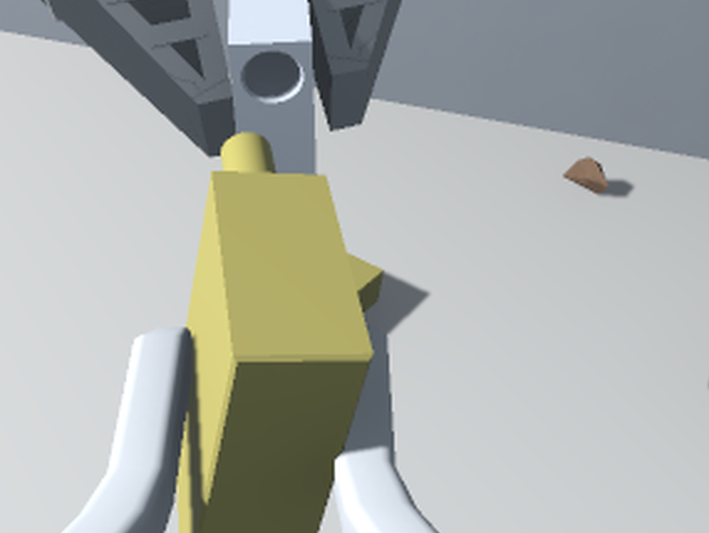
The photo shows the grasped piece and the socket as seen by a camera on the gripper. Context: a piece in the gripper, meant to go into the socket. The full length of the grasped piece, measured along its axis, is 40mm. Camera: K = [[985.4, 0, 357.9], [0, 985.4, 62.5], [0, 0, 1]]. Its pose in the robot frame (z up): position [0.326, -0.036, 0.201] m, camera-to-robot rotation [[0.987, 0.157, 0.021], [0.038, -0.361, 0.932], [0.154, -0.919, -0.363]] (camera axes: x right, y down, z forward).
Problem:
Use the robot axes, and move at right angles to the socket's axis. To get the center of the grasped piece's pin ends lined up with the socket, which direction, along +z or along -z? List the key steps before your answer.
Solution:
Move right ≈ 6.0 mm, along [0.98, 0.14, 0.13]
Move farther from the camera ≈ -4.2 mm, along [0.09, 0.21, -0.97]
z: 6.0 × 0.13 + -4.2 × -0.97 = 4.9 mm
Answer: +z
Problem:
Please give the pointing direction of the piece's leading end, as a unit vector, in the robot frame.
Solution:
[-0.26, 0.95, 0.17]
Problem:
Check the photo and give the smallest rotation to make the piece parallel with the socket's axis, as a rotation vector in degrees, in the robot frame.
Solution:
[1, 1, -6]
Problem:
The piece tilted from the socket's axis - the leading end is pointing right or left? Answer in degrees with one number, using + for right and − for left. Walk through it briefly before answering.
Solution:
Leading end at [233, 217]
30 mm back along its center line: [258, 405]
If it were straight, that would be at [230, 409]
The difference has a component of 28.5 px right
At about 9.41 px/mm, that's 28.5 / 9.41 = 3.0 mm
Its tail end leans asin(3.0 / 30) = 6° that way, so its leading end points left
Answer: -6
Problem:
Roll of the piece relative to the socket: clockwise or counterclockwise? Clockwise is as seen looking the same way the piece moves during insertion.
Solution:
clockwise
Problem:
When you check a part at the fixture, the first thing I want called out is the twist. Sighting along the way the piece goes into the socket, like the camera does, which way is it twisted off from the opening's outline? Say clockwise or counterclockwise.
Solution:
clockwise
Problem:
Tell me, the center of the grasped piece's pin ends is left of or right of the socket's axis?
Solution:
left
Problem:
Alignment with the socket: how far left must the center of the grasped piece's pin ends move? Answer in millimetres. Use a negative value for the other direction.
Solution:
-6.0
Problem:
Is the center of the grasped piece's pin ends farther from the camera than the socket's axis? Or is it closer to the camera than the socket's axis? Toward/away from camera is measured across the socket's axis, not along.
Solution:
farther
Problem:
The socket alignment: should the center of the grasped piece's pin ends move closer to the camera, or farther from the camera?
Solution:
closer
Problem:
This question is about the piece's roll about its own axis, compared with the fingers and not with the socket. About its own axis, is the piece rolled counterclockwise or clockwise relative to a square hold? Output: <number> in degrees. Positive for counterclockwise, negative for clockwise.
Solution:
-12
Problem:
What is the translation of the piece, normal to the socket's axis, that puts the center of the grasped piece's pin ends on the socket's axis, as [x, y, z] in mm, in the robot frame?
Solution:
[5.5, -0.1, 4.8]
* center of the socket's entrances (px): [276, 144]
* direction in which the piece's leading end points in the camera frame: [-0.19, -0.54, 0.82]
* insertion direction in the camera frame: [-0.09, -0.56, 0.83]
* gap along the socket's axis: 10.1 mm
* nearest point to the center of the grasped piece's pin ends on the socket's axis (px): [278, 192]
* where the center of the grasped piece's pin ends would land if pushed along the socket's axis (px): [233, 168]
